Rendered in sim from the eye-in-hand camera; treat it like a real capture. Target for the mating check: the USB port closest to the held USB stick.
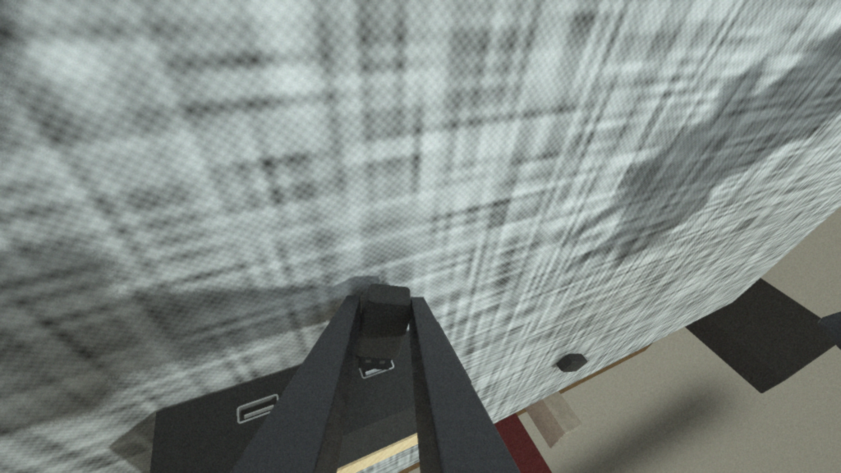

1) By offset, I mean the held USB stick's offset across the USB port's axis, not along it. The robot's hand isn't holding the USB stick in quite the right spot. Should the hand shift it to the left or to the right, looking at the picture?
It should shift it to the right.

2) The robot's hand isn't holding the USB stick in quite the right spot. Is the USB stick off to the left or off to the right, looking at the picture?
It's off to the left.

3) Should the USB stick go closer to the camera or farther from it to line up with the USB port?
Farther

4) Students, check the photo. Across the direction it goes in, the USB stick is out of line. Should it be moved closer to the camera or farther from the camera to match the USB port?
Farther

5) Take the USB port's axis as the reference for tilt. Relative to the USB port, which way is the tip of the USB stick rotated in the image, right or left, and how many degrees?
Left, 5.3 degrees

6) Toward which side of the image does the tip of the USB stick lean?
Left

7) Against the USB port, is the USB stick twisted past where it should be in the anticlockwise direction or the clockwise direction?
clockwise

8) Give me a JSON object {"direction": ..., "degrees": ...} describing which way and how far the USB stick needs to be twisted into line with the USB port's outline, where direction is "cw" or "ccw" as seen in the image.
{"direction": "ccw", "degrees": 21.8}

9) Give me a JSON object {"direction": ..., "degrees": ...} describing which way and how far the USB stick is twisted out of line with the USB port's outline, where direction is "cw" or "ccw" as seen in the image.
{"direction": "cw", "degrees": 21.8}
